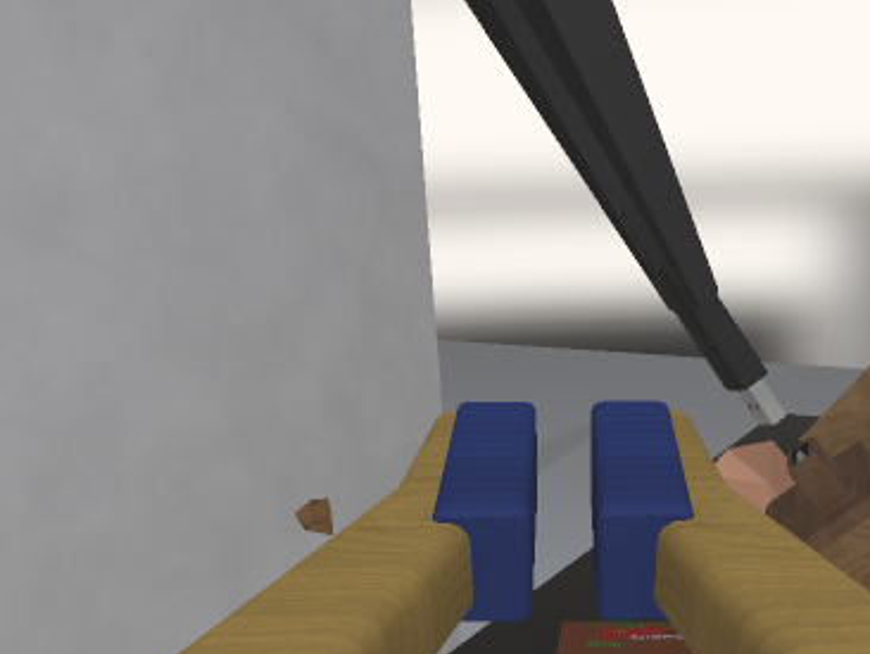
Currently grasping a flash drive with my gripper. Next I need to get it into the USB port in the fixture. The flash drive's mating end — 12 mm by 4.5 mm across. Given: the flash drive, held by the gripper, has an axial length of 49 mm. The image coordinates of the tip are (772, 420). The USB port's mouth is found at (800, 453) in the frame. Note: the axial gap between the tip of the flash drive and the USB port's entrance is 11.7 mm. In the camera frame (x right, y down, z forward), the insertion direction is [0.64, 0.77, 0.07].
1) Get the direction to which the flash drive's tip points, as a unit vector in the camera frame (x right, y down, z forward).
[0.56, 0.82, 0.10]

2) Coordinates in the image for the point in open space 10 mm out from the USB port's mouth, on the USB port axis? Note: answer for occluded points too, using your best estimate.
(776, 424)

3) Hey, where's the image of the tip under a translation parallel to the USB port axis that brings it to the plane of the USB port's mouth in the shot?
(800, 454)

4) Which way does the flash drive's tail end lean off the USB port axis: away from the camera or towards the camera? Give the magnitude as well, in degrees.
towards, 1.1 deg

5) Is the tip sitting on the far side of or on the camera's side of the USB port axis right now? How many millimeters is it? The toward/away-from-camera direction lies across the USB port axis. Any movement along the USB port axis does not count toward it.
Hard to tell from this view: probably between 6.0 mm to the camera's side and 5.0 mm to the far side. I'd look again from closer, or from another side.

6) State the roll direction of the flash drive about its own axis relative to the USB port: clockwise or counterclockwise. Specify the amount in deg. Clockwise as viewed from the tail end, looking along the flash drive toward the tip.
counterclockwise, 24.2 deg

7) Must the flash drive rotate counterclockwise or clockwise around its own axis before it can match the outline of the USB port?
clockwise

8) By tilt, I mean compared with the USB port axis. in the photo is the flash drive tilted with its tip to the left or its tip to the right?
left

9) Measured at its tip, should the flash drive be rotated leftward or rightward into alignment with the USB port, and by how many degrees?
Rightward, 5.5°
